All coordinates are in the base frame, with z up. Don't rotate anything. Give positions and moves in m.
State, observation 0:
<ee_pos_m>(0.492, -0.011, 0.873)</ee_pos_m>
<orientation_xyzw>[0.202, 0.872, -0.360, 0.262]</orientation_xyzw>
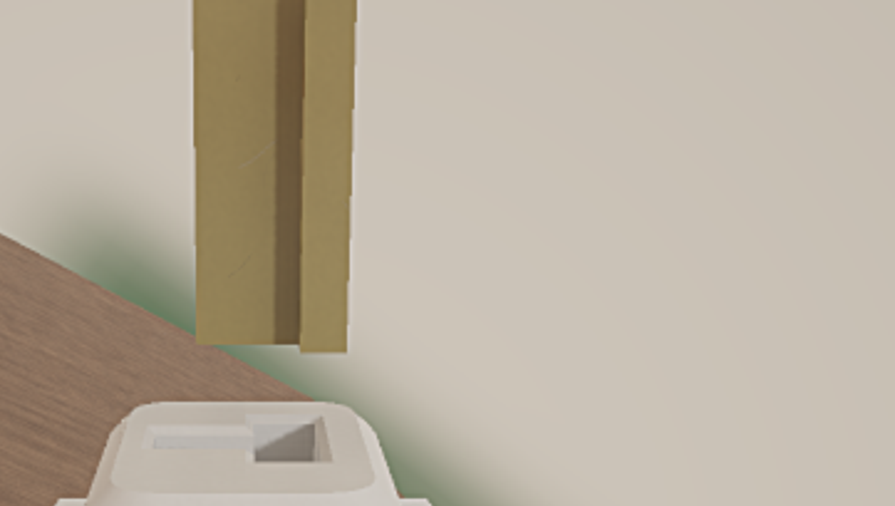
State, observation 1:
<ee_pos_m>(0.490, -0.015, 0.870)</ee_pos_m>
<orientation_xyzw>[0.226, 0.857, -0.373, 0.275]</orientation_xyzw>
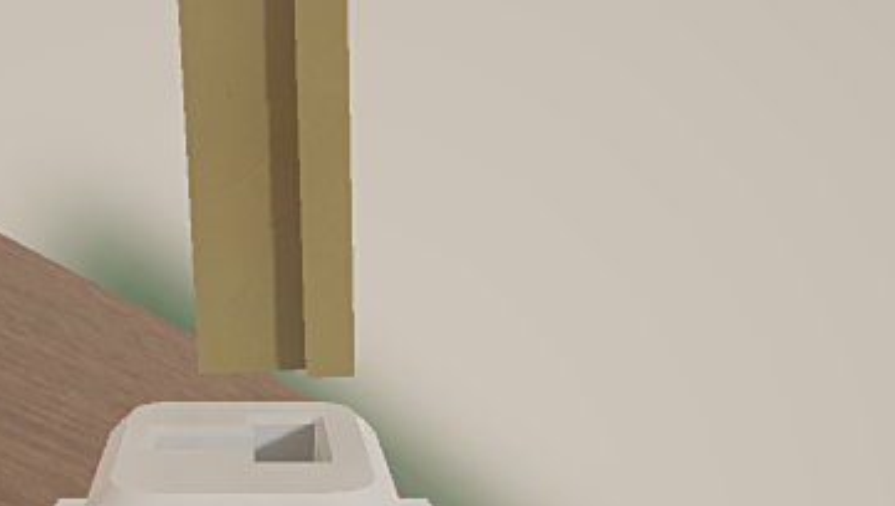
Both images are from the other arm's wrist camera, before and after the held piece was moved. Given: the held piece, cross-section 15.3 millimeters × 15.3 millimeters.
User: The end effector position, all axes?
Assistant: (0.490, -0.015, 0.870)

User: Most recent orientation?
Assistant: [0.226, 0.857, -0.373, 0.275]

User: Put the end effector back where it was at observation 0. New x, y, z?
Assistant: (0.492, -0.011, 0.873)
